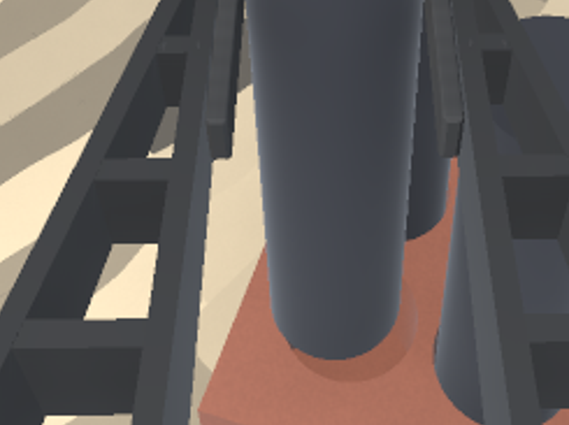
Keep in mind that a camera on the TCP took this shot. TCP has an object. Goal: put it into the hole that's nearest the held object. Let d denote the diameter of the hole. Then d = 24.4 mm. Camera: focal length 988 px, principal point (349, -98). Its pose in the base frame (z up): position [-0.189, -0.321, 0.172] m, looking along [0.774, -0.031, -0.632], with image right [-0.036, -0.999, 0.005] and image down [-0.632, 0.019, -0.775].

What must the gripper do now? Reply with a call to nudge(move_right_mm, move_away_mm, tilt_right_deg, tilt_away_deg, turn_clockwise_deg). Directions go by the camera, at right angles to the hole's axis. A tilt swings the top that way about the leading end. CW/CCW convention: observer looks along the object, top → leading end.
nudge(2.7, -0.9, 0, 0, 0)

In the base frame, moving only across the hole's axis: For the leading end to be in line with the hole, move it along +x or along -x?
-x

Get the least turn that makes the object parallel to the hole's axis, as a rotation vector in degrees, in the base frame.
[0, 0, 0]

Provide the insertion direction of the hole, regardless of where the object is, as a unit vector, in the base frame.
[0.00, 0.00, -1.00]
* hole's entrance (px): (350, 314)
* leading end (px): (335, 296)
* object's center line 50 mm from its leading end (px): (334, 117)
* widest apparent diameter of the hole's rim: 135 px
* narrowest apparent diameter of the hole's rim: 128 px
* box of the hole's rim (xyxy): [282, 253, 417, 382]
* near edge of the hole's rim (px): (350, 382)
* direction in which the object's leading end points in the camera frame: [-0.01, 0.78, 0.63]
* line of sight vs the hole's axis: 28°
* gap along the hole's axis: 4.8 mm
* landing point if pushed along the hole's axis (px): (335, 309)
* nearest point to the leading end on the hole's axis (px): (350, 300)
